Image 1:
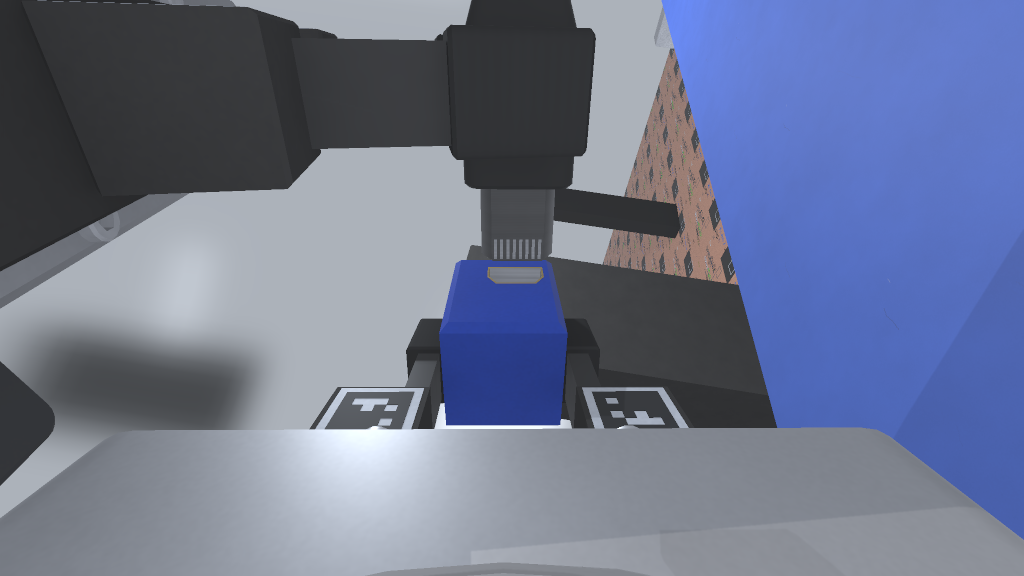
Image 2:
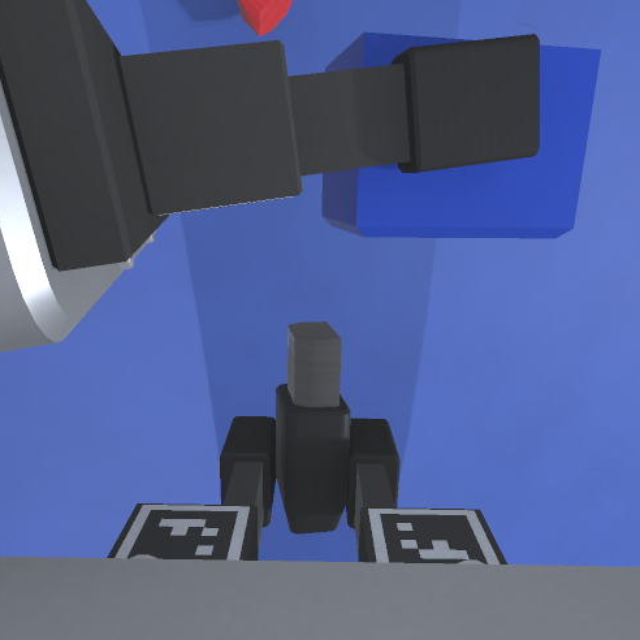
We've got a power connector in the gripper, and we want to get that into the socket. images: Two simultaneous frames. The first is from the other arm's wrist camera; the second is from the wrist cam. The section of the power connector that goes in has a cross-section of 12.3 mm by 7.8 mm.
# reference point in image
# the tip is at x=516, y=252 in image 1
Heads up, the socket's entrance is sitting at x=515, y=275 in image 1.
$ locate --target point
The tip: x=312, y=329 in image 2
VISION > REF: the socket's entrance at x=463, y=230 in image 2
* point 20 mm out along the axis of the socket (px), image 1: x=516, y=196
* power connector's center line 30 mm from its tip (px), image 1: x=519, y=62
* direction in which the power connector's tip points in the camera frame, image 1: [-0.01, 0.89, 0.46]
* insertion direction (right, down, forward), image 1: [-0.01, 0.89, 0.46]
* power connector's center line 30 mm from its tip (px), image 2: x=309, y=479
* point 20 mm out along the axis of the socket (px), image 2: x=452, y=339
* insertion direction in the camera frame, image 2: [0.02, -0.95, -0.31]
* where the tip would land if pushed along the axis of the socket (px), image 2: x=314, y=229
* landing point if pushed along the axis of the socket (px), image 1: x=515, y=335
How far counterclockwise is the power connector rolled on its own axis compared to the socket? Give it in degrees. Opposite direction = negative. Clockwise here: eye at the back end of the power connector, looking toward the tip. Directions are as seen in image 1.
0.0
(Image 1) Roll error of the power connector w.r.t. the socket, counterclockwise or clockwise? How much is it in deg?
0.0°
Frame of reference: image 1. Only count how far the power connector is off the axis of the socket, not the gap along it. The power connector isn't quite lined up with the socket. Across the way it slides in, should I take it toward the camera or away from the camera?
away
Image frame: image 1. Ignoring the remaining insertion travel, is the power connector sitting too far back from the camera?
No.
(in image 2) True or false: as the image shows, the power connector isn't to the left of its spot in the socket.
False
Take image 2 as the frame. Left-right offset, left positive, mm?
26 mm
